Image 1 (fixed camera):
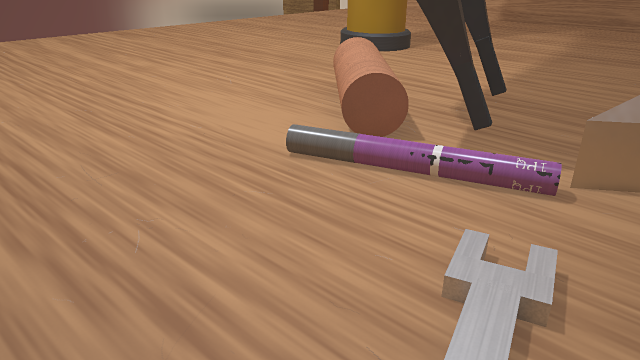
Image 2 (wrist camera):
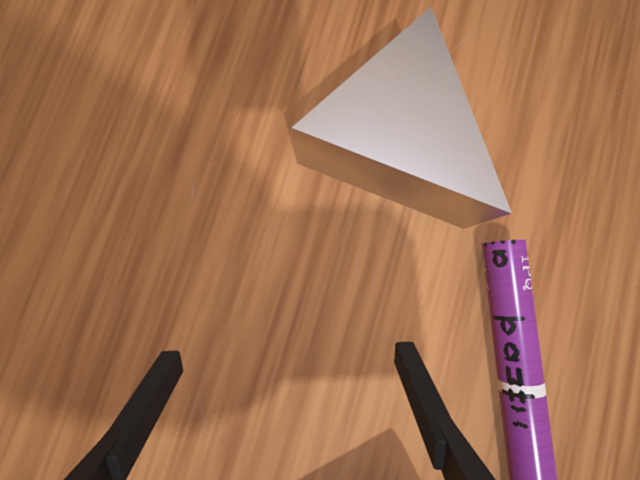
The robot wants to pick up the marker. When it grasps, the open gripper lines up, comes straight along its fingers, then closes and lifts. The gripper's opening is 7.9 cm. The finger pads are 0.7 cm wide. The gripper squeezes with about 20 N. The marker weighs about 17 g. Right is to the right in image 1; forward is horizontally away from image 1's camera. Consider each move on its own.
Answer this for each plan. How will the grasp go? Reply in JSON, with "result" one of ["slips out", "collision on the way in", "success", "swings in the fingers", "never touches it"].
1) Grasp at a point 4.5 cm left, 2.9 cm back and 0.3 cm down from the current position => {"result": "collision on the way in"}
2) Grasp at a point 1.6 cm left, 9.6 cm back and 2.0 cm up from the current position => {"result": "never touches it"}
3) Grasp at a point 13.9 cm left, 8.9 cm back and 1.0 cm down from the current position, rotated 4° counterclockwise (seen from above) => {"result": "collision on the way in"}
